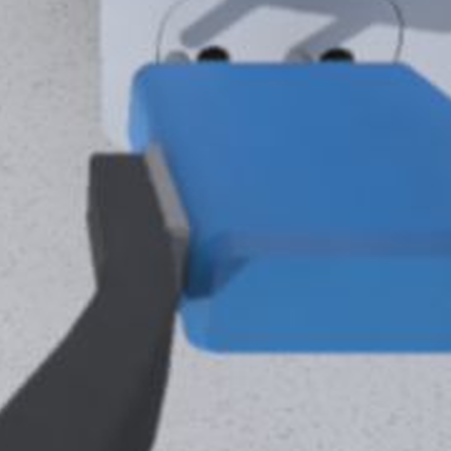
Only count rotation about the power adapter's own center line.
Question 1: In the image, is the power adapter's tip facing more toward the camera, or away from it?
away

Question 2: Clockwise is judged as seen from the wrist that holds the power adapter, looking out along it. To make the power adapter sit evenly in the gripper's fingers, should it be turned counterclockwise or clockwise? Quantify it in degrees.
0.0°

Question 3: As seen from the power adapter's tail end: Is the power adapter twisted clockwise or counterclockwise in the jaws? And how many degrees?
0.0°
